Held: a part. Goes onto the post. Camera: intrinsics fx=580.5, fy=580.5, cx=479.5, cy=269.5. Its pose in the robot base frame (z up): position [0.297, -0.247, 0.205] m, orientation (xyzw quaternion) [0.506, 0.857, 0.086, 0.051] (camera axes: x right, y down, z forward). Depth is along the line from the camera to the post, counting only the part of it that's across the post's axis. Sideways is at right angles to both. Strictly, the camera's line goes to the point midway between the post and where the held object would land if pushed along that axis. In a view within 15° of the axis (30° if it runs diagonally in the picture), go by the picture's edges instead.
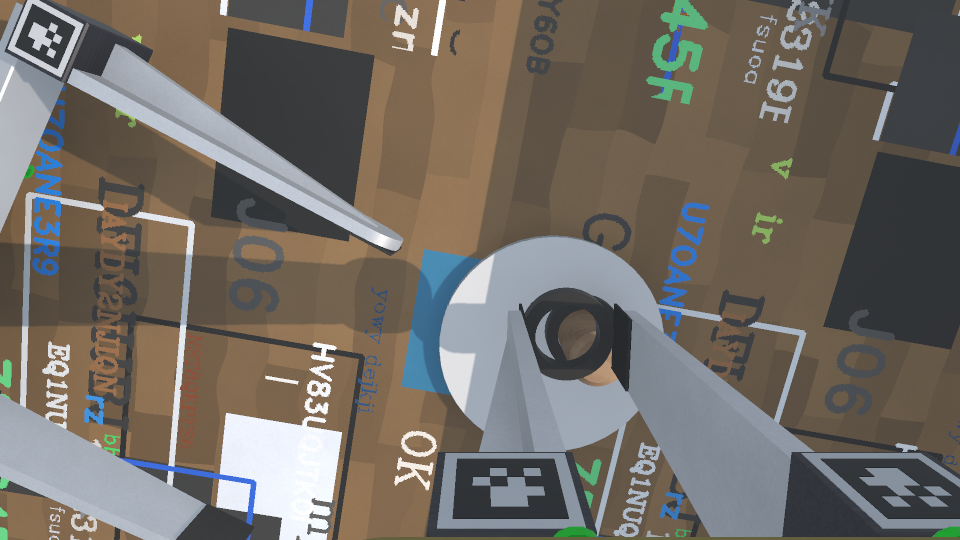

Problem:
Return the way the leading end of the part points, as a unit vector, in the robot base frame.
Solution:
[0.00, 0.00, -1.00]
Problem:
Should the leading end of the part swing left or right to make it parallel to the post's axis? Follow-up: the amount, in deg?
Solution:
0°
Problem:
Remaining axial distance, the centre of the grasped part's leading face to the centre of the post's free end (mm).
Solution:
1 mm
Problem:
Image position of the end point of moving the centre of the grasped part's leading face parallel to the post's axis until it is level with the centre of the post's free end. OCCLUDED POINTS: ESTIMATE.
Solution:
x=564, y=329
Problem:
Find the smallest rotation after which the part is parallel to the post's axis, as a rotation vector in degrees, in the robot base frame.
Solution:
[0, 0, 0]
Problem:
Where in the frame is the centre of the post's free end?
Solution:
x=599, y=361
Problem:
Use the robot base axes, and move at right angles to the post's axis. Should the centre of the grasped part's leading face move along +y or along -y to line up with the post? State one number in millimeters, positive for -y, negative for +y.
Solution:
-15
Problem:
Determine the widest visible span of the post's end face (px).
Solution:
46 px
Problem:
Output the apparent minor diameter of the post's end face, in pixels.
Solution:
43 px
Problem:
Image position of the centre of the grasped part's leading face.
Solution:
x=564, y=330
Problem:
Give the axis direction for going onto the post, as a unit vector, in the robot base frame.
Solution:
[0.00, 0.00, -1.00]
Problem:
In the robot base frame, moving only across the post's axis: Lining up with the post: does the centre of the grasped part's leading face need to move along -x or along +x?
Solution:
+x
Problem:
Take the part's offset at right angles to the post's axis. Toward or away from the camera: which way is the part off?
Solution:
Toward the camera
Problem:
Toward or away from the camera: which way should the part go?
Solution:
Away from the camera
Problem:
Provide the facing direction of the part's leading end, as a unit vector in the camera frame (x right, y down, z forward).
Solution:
[0.00, -0.20, 0.98]
